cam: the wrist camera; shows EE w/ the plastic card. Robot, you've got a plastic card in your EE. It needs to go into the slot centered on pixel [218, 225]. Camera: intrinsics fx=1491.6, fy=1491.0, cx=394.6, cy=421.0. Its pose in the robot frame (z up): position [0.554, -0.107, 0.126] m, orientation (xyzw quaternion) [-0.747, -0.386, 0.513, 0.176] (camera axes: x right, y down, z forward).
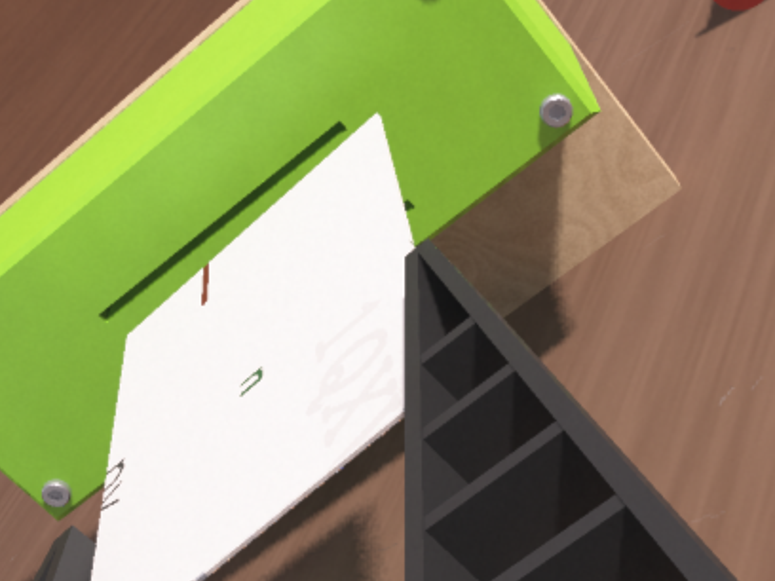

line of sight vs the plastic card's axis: 22°
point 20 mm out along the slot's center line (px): (210, 274)
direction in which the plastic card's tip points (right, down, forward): [-0.09, -0.49, 0.87]
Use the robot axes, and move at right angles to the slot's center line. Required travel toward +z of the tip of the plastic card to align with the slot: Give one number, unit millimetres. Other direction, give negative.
-1.3
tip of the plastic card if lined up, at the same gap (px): (211, 270)
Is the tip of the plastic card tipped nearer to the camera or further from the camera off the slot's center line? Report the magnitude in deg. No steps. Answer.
further, 1°
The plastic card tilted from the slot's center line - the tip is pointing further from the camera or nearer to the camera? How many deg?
further, 1°
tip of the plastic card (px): (250, 229)
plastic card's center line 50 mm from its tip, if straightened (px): (230, 383)
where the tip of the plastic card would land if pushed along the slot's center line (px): (255, 186)
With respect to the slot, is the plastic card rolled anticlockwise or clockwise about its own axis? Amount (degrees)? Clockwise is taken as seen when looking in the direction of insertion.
anticlockwise, 2°
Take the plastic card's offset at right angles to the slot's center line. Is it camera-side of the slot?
Yes.
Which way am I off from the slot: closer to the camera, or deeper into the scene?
Closer to the camera.
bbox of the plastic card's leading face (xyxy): [133, 118, 373, 333]
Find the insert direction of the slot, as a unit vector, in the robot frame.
[-0.98, 0.18, 0.00]
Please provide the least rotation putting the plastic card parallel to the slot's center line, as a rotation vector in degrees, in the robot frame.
[0, -1, -3]
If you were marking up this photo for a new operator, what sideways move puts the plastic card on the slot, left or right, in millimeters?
Left, 5.1 mm
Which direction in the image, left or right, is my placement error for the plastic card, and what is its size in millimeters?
Right, 5.1 mm
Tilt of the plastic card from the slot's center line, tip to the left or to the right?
left
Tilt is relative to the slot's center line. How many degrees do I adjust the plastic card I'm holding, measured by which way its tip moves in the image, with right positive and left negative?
3°
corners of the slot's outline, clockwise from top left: (99, 314), (338, 121), (345, 130), (107, 321)
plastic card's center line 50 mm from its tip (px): (252, 377)
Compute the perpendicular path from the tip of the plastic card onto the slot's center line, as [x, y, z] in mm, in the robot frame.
[-1.7, -9.2, -1.3]
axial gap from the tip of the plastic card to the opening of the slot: 18.2 mm
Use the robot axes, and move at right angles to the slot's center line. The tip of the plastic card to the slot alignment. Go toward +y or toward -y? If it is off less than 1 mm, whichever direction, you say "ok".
-y
